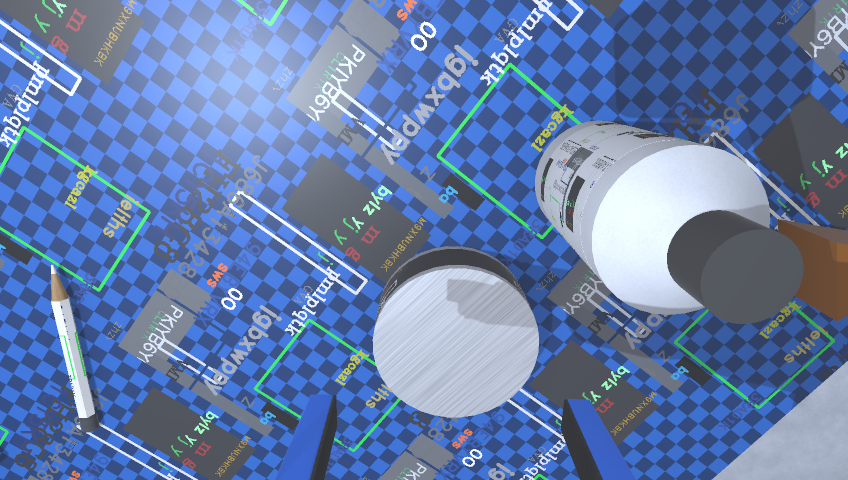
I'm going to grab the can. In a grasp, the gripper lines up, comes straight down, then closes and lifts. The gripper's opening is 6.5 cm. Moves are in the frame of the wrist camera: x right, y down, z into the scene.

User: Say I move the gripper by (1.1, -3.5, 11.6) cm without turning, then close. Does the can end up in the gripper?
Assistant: No.
